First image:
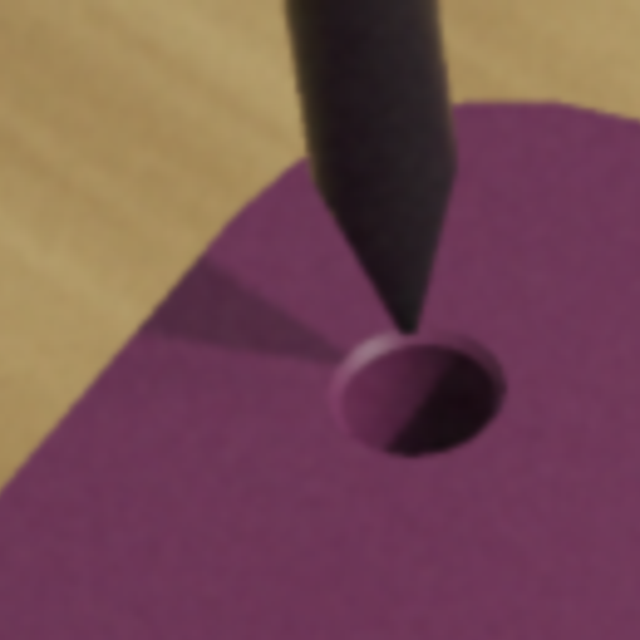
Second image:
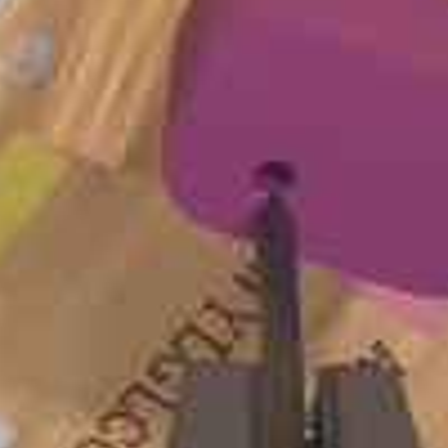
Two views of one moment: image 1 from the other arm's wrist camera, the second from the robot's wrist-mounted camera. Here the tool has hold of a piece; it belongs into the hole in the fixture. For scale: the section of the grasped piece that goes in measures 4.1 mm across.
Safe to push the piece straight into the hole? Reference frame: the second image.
Yes. It's lined up and straight, so guide it straight in.
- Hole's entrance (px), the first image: (417, 391)
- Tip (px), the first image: (407, 328)
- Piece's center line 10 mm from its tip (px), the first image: (368, 52)
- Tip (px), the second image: (273, 192)
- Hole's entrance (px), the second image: (274, 180)
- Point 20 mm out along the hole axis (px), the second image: (278, 283)
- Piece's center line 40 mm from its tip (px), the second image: (283, 427)
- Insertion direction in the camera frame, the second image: [-0.01, -0.35, 0.94]
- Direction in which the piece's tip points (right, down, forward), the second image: [-0.01, -0.35, 0.94]
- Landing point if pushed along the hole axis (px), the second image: (273, 180)
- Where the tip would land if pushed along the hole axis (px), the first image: (416, 389)
